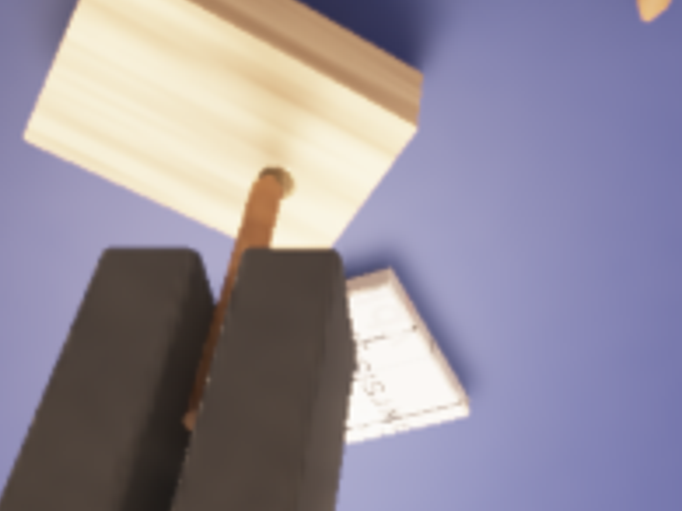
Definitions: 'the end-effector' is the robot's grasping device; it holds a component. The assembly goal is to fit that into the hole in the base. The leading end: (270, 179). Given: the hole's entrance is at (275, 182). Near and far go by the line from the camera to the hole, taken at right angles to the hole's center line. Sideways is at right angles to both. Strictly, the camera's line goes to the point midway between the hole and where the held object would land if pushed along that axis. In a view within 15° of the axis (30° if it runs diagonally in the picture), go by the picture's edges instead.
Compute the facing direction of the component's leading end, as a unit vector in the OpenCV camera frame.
[0.00, -0.73, 0.69]
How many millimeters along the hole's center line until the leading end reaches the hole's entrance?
2.0 mm
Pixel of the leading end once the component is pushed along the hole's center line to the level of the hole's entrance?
(272, 170)
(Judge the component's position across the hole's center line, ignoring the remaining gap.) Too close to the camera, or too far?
Too close.
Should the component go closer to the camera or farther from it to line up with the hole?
Farther
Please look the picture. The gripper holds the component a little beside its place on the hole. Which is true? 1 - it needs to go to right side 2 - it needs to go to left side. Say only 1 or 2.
1
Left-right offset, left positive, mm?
0.8 mm
